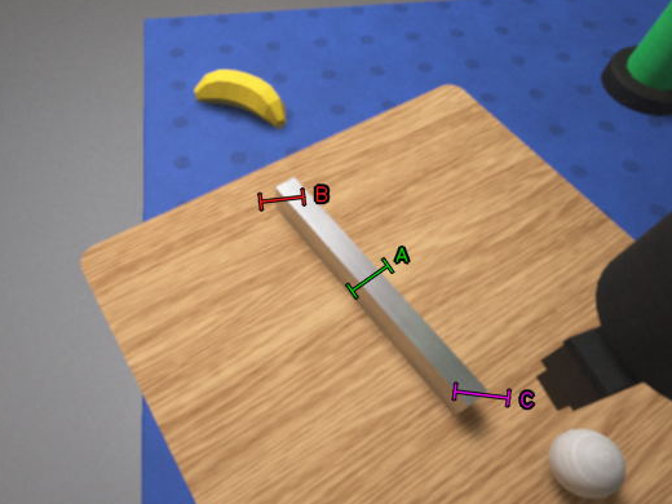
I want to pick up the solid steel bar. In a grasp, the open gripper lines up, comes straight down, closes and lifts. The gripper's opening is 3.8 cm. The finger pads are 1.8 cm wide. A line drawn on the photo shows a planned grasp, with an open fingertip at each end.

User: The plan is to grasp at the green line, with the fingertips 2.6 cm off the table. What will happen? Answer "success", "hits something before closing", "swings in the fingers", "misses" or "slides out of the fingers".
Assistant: success
